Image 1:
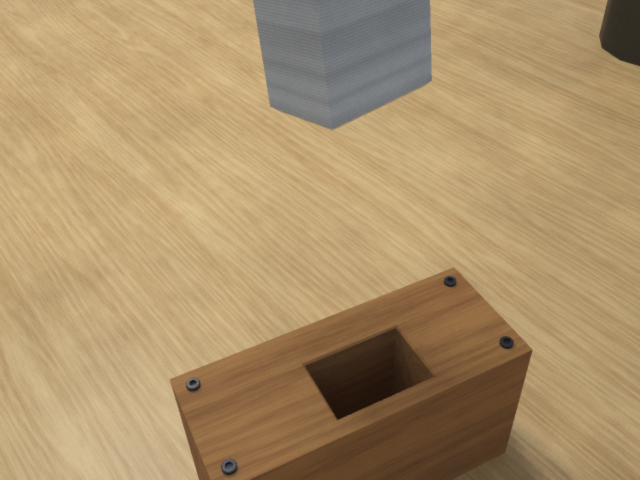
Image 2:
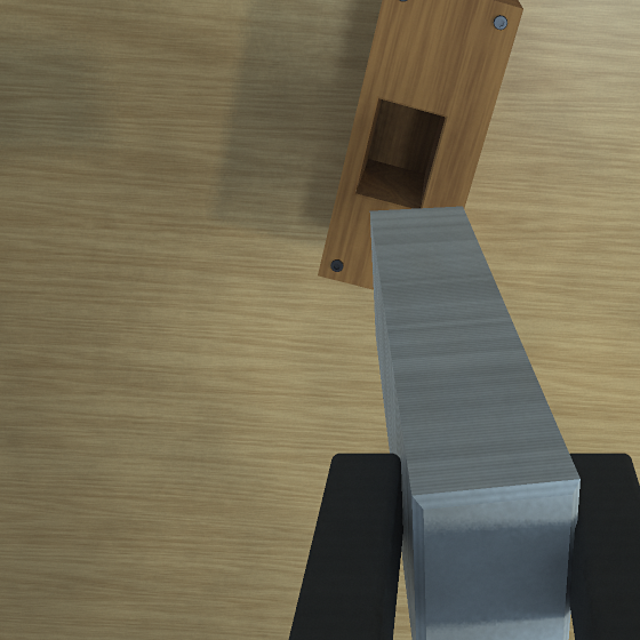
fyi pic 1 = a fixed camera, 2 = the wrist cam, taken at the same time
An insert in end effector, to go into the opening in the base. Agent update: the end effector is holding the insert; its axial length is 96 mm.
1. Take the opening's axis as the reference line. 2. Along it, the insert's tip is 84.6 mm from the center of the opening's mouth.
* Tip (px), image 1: (352, 98)
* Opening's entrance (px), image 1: (368, 369)
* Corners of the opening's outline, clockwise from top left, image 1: (304, 364), (396, 326), (434, 375), (337, 418)
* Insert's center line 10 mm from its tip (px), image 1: (348, 54)
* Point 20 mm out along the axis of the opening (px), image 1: (369, 324)
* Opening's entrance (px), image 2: (399, 156)
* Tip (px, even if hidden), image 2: (417, 270)
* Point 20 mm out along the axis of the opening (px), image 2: (394, 174)
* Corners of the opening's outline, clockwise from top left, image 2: (378, 98), (445, 117), (419, 211), (355, 194)
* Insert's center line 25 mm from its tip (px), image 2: (430, 322)
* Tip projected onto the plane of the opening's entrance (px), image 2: (430, 165)
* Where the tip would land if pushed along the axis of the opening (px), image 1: (352, 345)
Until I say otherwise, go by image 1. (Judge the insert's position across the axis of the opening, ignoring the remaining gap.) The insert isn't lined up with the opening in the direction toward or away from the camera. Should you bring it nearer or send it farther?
Nearer
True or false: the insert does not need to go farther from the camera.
True
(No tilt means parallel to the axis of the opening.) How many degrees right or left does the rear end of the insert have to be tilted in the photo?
5° right.
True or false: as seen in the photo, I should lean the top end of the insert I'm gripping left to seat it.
False
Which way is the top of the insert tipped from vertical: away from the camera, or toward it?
away
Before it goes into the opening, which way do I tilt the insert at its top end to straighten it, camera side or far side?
Camera side
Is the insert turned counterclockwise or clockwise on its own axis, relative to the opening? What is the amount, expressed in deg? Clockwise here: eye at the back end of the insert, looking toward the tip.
Counterclockwise, 16 degrees
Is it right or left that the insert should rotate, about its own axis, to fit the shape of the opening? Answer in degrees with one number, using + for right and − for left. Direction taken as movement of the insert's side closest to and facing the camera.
-16
